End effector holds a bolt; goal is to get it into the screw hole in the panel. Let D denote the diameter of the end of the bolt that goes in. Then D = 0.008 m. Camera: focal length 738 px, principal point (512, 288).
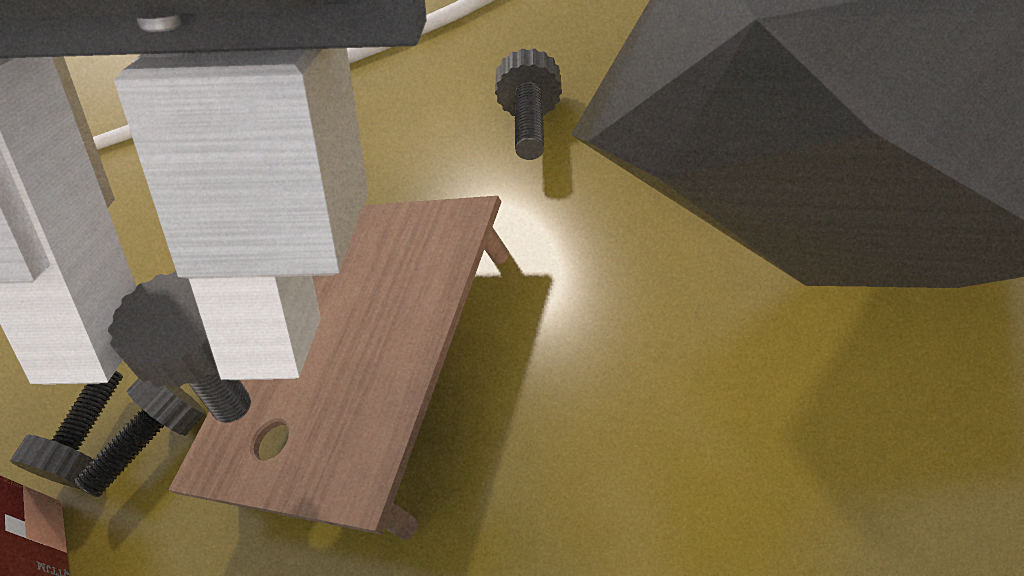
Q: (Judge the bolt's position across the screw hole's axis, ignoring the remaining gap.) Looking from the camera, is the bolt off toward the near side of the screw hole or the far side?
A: Near side
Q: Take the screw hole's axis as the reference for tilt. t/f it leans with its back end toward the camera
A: true
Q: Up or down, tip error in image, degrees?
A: Down 11°
